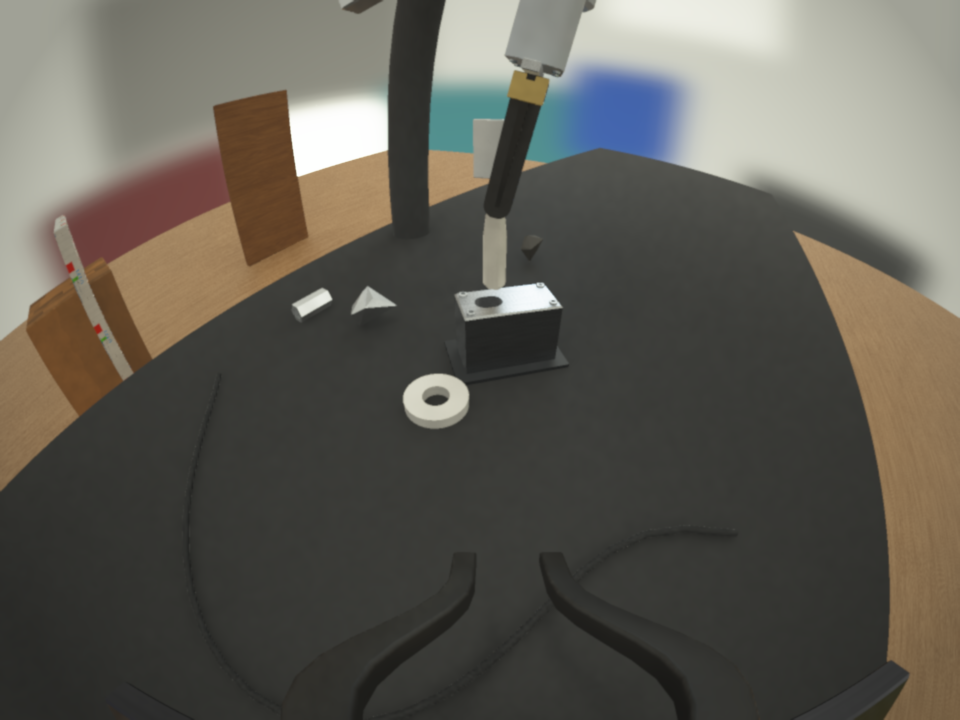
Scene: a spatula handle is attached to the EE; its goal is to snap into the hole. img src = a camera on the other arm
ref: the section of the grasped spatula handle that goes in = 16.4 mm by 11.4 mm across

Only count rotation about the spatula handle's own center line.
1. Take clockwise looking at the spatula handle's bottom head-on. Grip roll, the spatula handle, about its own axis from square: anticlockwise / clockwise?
anticlockwise
